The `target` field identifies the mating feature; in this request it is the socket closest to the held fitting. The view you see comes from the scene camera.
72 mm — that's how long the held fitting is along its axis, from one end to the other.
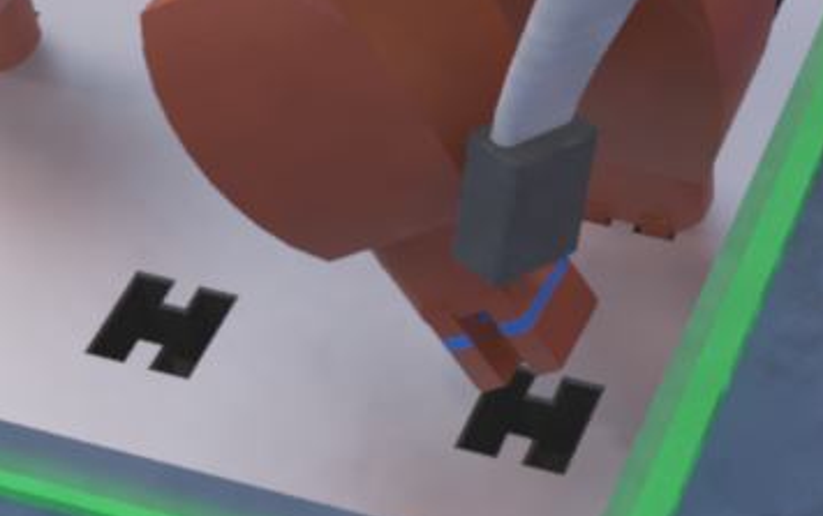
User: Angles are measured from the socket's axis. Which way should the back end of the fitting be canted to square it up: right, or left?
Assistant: It should be canted right.
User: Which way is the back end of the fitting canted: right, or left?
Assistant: It's canted left.
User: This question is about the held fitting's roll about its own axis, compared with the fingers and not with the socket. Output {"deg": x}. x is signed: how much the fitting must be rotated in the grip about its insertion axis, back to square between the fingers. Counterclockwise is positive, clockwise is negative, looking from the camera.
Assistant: {"deg": -29}
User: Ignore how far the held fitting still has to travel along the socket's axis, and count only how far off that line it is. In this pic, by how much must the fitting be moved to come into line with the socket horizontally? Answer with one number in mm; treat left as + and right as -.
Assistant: +3 mm
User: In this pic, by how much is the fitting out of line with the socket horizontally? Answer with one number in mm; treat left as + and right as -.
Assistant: -3 mm
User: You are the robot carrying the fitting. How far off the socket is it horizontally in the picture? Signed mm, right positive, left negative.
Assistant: +3 mm
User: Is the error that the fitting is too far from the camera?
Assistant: Yes
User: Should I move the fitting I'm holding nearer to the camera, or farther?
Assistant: I should move it nearer.
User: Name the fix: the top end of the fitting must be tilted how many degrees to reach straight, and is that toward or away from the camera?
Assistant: 23 degrees toward the camera
